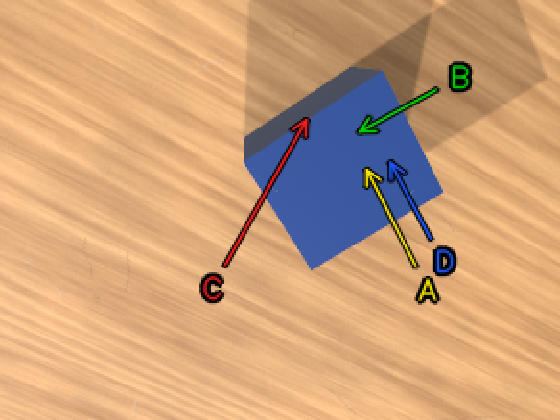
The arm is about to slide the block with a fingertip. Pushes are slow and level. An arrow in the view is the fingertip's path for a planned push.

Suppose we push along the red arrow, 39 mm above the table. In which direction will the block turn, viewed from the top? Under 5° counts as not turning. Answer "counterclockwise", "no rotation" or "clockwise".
clockwise

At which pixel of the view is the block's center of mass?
[332, 162]

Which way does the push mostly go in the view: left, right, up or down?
up

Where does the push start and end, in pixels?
From [224, 265] to [306, 120]
